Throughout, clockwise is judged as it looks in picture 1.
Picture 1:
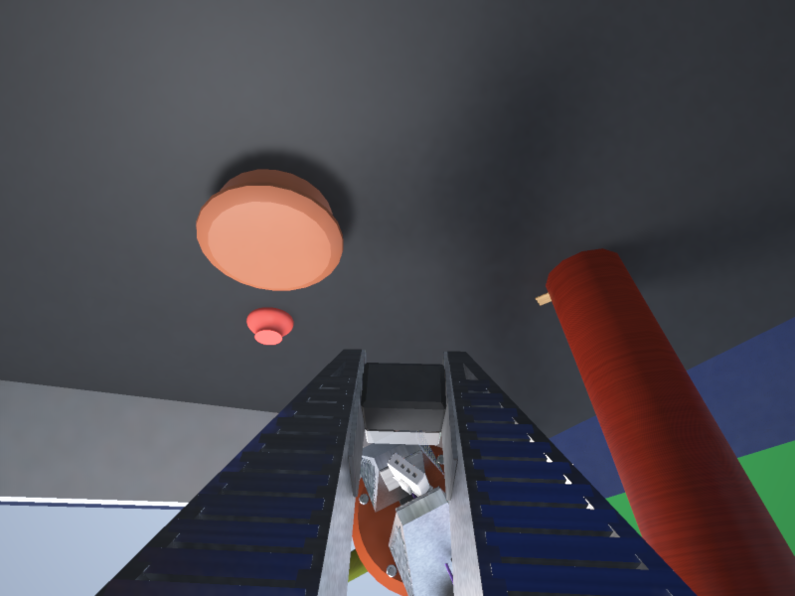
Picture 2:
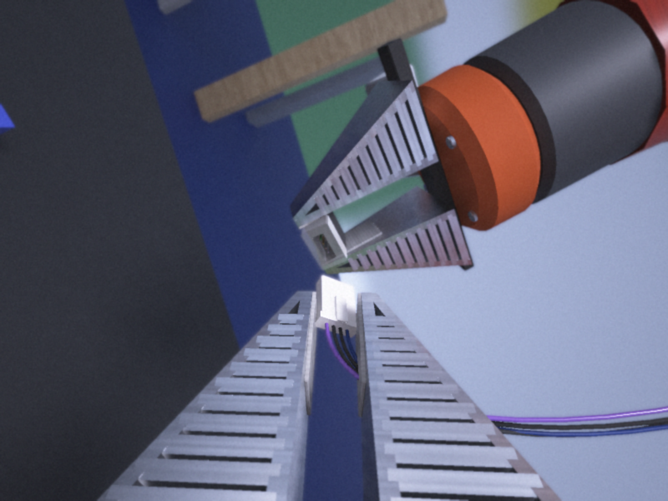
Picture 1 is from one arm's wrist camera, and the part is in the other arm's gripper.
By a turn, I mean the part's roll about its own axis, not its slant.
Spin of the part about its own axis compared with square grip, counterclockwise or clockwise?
counterclockwise

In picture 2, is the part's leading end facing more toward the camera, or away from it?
away
